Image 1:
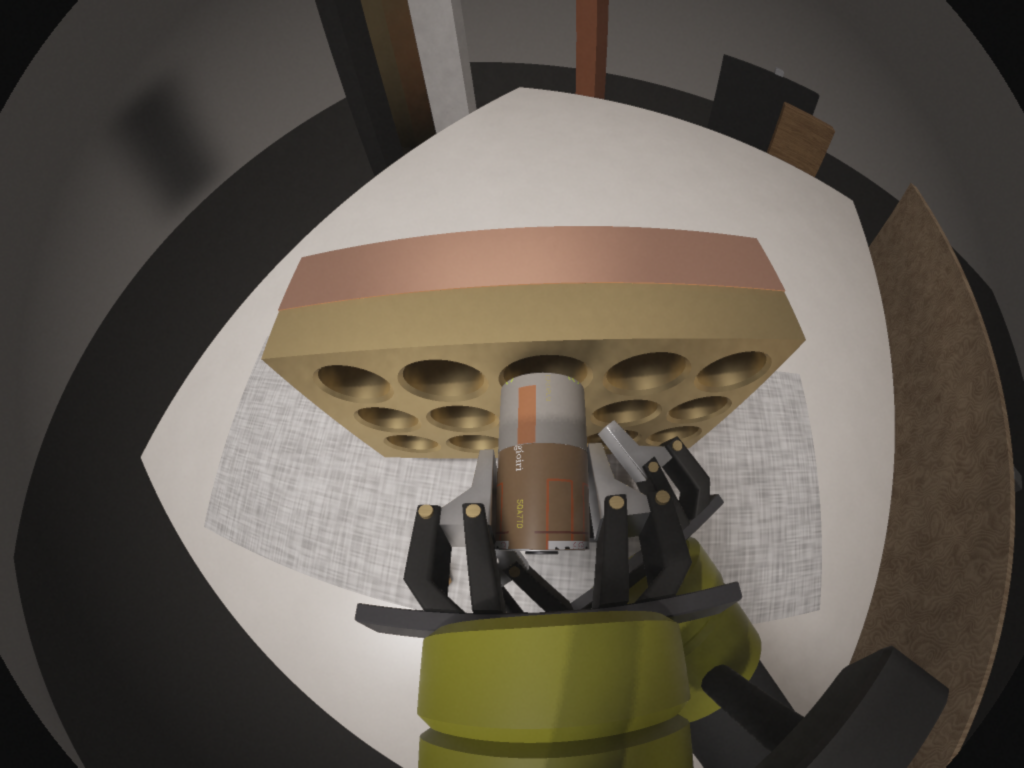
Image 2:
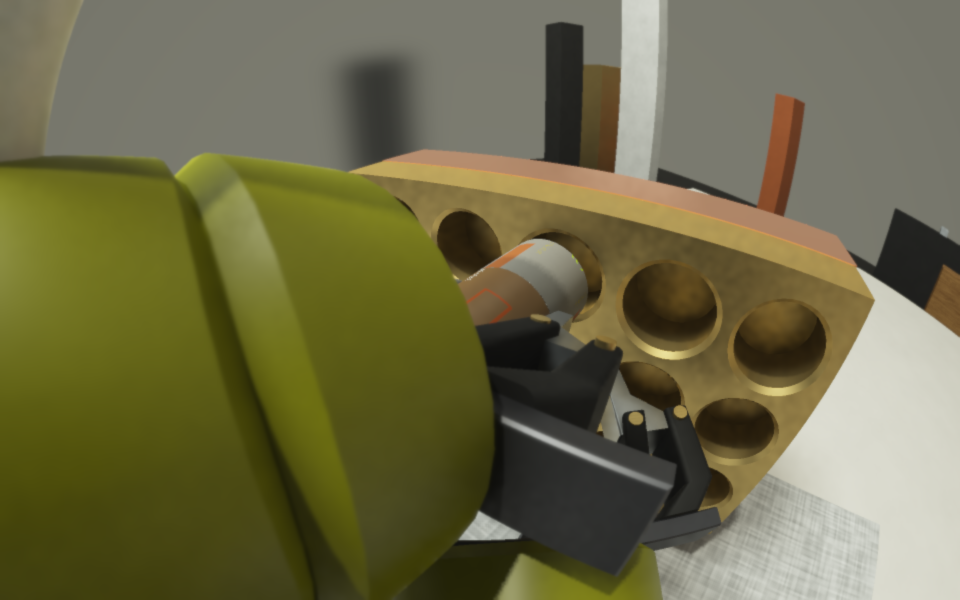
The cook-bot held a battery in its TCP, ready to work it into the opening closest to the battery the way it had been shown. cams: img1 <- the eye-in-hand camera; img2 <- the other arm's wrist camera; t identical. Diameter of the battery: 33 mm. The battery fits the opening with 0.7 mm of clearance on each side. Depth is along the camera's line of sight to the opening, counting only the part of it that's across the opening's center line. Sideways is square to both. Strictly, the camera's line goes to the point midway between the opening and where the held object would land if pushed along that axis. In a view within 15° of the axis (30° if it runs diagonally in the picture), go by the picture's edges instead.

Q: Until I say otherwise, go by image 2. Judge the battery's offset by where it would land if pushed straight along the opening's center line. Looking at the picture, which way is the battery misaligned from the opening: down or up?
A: Up
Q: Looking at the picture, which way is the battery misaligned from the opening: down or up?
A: Up
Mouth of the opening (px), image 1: [545, 379]
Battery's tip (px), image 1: [542, 392]
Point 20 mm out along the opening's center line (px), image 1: [547, 426]
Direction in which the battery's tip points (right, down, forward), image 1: [0.03, -0.89, 0.45]
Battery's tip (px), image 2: [546, 282]
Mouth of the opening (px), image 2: [556, 277]
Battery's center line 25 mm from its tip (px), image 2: [508, 314]
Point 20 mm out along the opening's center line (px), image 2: [531, 302]
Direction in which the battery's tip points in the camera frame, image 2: [0.60, -0.44, 0.67]
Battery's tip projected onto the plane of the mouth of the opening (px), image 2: [553, 275]
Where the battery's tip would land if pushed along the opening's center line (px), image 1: [542, 379]
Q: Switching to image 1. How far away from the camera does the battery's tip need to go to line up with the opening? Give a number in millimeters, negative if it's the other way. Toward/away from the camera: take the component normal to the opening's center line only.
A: +1
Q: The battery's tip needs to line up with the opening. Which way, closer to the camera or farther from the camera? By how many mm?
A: Farther, 1 mm
